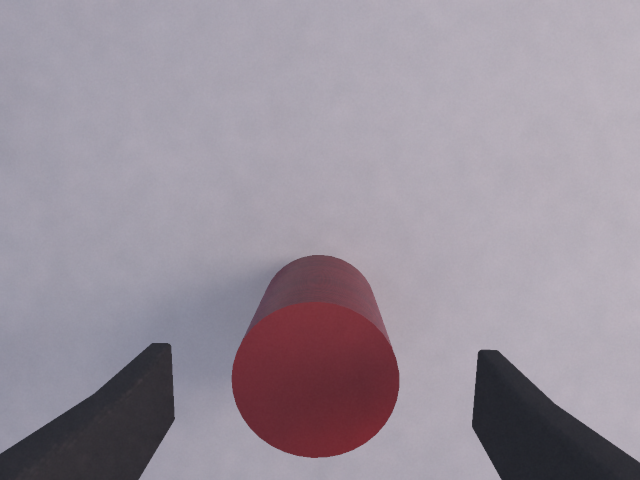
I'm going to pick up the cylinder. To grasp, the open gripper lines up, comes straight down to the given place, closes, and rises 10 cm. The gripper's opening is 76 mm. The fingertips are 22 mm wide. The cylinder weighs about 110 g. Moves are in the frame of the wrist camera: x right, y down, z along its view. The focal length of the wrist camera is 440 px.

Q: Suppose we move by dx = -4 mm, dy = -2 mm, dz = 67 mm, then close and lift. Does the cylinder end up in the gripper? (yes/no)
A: yes
